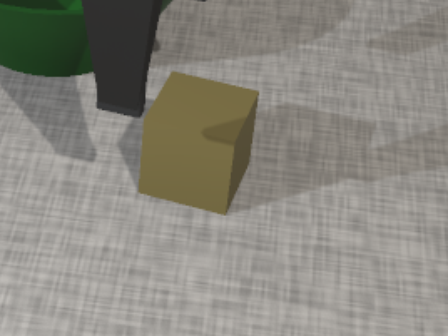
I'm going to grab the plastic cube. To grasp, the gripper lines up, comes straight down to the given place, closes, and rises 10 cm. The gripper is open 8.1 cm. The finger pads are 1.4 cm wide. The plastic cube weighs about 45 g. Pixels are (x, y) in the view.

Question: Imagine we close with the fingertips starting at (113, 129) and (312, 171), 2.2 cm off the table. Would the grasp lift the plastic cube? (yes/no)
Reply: yes
